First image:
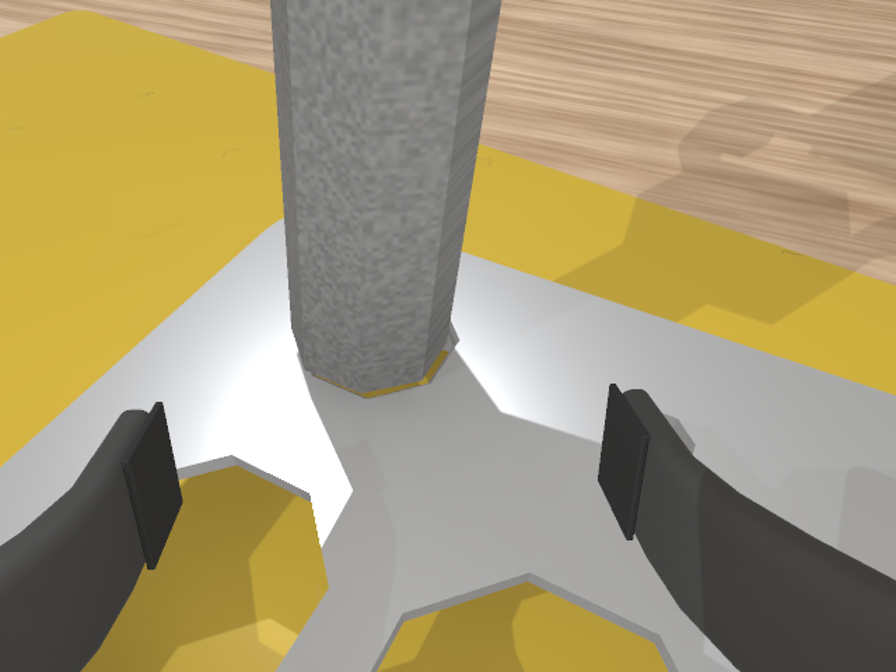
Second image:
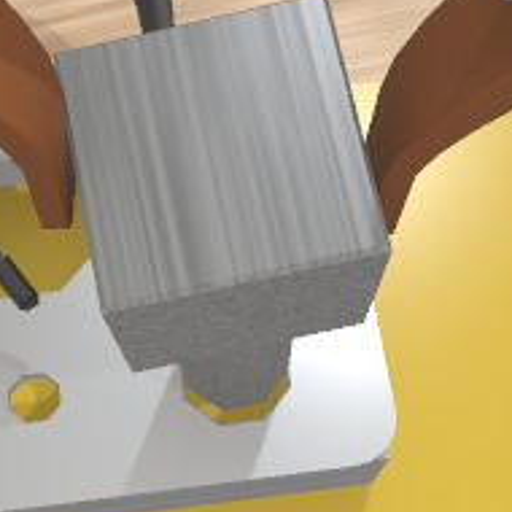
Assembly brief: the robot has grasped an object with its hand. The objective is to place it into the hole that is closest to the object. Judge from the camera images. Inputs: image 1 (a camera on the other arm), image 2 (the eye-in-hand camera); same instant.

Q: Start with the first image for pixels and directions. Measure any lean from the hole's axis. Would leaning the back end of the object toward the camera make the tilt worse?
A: No

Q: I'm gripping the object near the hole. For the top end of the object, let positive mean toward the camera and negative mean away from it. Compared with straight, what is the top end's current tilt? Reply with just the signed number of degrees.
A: -3

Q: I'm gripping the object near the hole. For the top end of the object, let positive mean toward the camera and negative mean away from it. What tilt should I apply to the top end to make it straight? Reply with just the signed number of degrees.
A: 3

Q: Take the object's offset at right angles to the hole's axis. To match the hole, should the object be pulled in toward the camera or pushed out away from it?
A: Pushed out

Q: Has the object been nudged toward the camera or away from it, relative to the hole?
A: Toward it

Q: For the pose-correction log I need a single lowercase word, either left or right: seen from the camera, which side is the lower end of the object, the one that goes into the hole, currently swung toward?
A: left

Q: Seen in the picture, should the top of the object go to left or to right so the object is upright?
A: left

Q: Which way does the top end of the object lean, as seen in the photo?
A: Right

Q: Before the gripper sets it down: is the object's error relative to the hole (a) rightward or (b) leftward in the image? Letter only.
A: b
